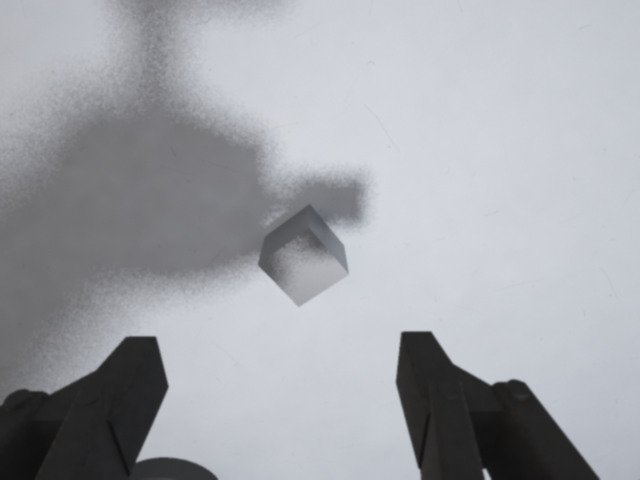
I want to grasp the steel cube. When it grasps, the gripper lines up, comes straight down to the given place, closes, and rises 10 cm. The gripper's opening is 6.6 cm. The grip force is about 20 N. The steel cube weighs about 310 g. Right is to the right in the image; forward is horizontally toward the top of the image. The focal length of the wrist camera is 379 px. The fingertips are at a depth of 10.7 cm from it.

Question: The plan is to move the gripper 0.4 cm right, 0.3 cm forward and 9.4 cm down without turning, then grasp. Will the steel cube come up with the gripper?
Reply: No.

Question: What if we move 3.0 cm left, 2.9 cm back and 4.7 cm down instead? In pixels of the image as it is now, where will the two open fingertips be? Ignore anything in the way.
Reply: (142, 334) and (298, 331)

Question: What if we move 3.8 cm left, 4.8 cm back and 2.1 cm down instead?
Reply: (106, 418) and (277, 415)
